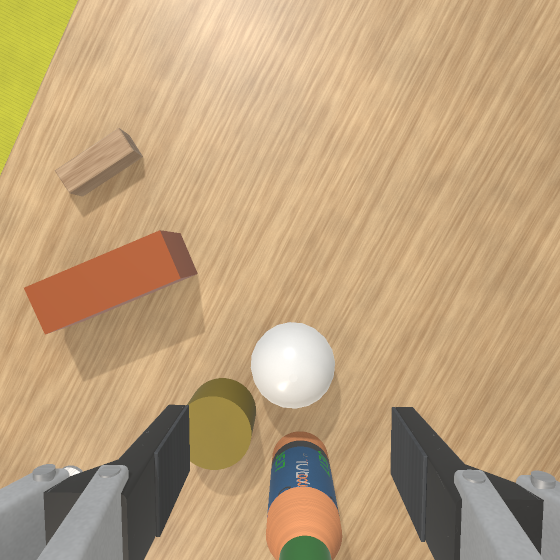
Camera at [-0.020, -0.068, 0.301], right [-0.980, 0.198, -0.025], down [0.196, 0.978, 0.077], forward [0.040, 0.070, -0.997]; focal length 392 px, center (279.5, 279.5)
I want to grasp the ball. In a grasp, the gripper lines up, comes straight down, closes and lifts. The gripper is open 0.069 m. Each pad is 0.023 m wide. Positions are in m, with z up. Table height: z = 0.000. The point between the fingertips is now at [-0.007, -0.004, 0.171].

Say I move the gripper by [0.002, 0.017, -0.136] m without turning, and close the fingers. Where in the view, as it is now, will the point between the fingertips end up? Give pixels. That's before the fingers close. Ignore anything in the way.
[291, 368]

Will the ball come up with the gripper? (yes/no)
yes

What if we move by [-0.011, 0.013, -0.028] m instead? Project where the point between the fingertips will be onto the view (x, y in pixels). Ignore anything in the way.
[322, 430]

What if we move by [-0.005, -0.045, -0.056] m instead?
[281, 291]

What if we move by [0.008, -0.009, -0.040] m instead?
[267, 379]

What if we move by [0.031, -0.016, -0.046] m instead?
[216, 369]
